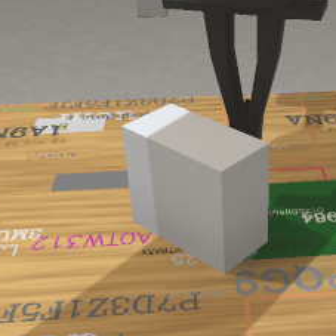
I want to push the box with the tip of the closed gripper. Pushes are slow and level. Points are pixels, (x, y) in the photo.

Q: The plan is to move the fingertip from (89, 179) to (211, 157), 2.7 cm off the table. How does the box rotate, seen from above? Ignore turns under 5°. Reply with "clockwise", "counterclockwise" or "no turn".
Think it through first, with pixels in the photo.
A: In the photo, it goes mostly right.
The center of mass is at (196, 185). Projected to the push's height, it's at (197, 193).
The push's line passes above the center of mass.
Pushing right, above the center of mass, turns it clockwise.
Answer: clockwise
